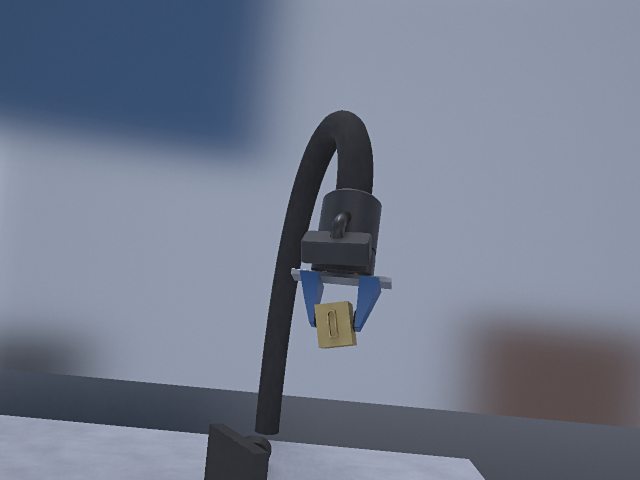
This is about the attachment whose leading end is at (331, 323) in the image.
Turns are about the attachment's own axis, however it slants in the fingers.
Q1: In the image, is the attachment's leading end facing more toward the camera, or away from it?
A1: Toward
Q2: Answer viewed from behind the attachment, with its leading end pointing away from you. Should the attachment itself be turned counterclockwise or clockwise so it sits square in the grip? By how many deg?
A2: 12° counterclockwise
